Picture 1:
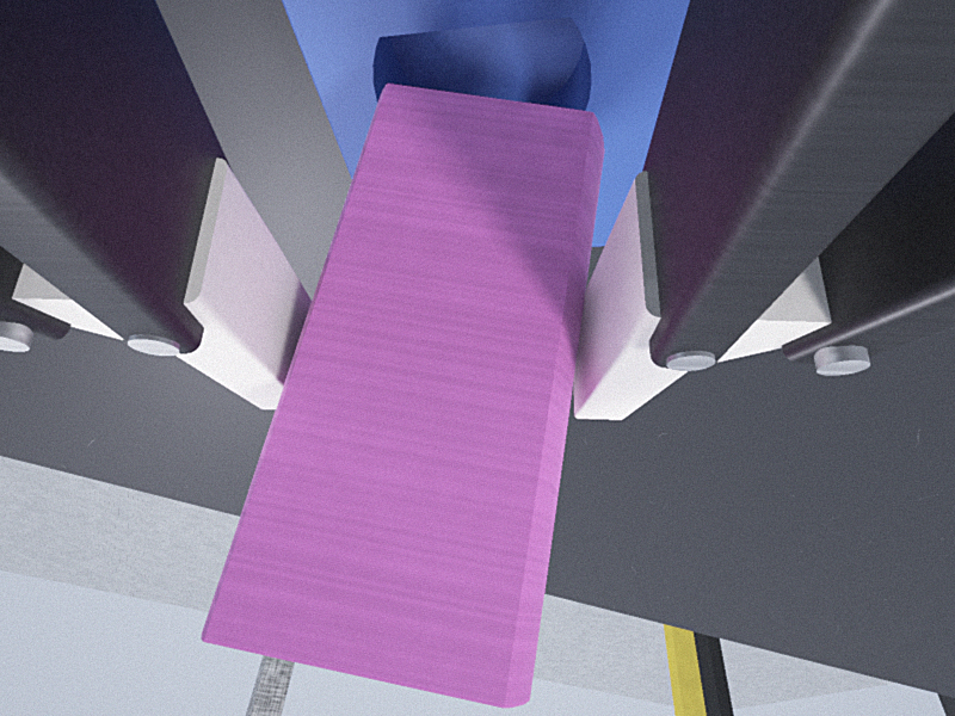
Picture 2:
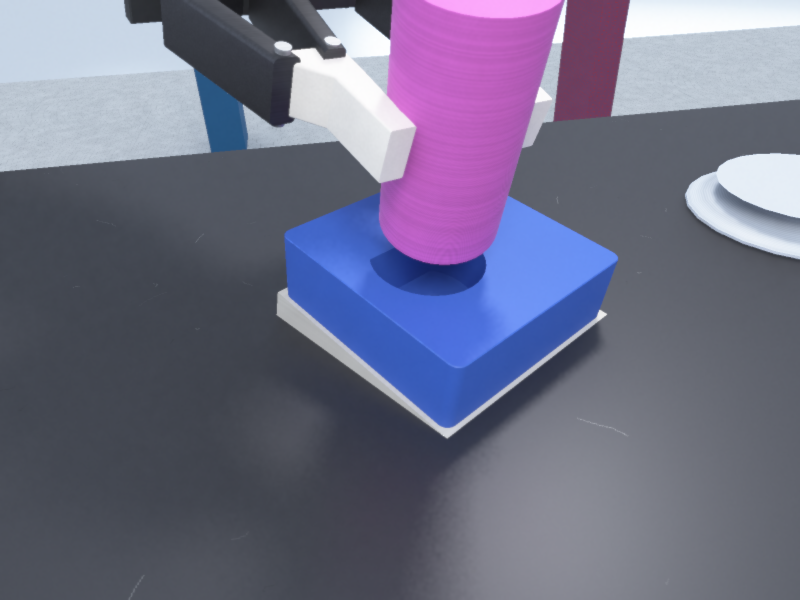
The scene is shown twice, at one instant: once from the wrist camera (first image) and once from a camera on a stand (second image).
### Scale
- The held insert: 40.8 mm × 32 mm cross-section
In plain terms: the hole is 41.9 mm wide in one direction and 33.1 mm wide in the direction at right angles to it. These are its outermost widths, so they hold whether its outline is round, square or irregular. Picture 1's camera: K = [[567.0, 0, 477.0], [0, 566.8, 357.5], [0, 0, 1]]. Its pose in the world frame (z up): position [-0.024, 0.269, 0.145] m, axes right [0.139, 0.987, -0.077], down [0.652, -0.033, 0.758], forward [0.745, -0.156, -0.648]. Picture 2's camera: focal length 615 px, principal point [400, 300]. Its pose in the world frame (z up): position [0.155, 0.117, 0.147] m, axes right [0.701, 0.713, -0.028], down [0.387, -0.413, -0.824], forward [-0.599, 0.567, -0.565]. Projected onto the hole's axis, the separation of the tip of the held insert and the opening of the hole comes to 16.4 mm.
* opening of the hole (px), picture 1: [481, 91]
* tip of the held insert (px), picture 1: [488, 149]
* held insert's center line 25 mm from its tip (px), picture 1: [460, 269]
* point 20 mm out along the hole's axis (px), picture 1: [475, 159]
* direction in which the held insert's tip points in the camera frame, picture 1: [0.19, -0.91, 0.36]
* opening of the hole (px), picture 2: [427, 258]
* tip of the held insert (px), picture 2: [438, 218]
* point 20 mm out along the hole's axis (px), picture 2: [433, 210]
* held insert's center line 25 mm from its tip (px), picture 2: [448, 161]
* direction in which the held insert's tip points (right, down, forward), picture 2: [-0.07, 0.59, 0.80]
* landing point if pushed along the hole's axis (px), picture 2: [433, 257]
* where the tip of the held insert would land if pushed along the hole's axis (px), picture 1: [492, 94]

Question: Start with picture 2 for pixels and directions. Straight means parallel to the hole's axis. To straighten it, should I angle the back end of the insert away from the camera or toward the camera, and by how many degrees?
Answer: Away from the camera, 13 degrees

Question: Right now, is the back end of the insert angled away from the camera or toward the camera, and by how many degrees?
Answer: Toward the camera, 13 degrees

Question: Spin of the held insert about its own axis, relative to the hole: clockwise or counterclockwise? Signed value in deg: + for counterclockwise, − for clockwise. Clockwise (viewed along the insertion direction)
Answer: -8

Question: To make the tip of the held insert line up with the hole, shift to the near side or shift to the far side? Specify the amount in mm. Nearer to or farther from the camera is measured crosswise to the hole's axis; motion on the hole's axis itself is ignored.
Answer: 1 mm to the near side

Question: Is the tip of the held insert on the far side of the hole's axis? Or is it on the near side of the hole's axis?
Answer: far side

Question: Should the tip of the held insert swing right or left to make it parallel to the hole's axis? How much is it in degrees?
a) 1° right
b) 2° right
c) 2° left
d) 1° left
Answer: b

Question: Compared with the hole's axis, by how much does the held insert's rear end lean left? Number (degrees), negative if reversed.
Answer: -2

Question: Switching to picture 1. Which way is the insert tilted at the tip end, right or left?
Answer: Right

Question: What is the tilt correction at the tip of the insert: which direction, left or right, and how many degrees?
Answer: Left, 7°
